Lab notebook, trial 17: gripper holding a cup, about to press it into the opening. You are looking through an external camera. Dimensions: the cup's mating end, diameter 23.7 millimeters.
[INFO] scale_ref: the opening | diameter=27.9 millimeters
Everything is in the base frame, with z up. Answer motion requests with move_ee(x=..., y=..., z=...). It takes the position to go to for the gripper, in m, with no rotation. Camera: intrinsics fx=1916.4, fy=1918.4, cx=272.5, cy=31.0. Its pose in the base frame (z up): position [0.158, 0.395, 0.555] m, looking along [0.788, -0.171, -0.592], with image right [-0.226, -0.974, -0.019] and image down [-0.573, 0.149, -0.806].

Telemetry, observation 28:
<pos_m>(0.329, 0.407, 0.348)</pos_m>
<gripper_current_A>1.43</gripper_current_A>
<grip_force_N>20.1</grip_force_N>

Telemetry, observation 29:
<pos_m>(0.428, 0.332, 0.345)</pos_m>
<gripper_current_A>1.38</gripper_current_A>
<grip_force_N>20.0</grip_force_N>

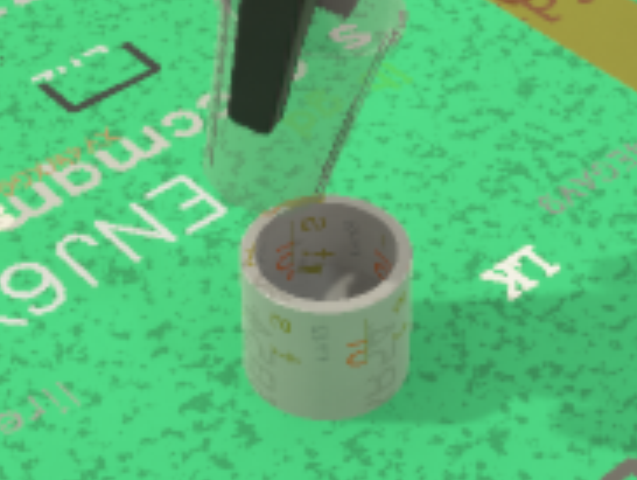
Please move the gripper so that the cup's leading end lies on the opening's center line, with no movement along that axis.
move_ee(x=0.420, y=0.322, z=0.345)
